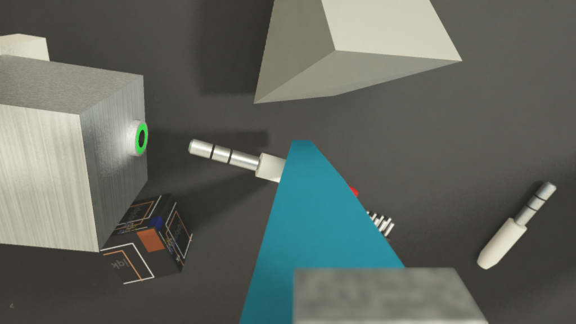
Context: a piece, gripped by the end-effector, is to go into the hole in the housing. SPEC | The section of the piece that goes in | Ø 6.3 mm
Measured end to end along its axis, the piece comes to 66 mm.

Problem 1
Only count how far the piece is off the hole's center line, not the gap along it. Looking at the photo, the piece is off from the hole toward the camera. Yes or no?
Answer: No
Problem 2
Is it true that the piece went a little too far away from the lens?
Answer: Yes
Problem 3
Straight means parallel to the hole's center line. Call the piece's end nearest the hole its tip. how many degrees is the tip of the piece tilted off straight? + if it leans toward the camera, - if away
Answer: +7°
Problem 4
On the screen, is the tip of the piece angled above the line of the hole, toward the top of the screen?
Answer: Yes
